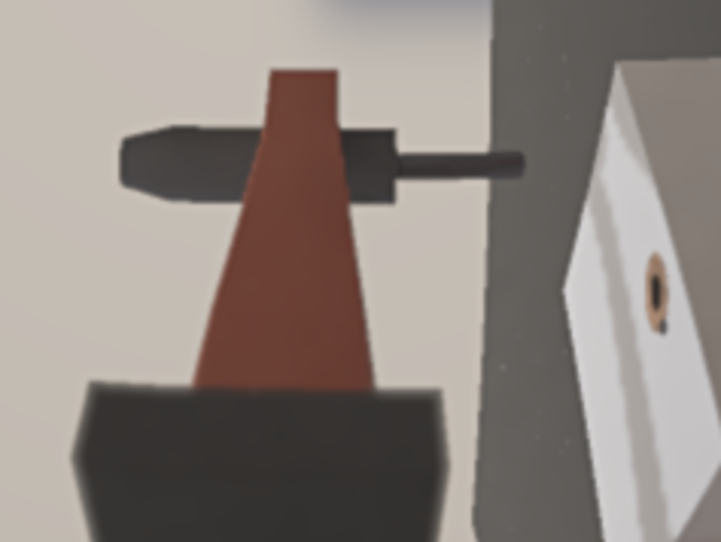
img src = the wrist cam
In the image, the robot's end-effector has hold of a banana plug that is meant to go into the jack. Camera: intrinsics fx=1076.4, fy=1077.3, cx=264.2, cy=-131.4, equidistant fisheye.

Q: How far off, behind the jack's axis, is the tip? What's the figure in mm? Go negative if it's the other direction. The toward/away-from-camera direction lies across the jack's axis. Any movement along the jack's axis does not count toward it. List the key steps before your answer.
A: Tip at [523, 164], jack at [656, 292]
Gap along the axis ≈ 11.5 mm
Pushed straight in, it lands at [603, 162]
Its miss has a component of 50.6 px away from the viewer
Scale that way ≈ 2.04 px/mm
Offset = 50.6 / 2.04 = 24.8 mm
=> 24.8

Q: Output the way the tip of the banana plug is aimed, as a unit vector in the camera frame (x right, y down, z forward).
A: [1.00, 0.00, -0.06]

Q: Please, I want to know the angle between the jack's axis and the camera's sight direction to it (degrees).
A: 73
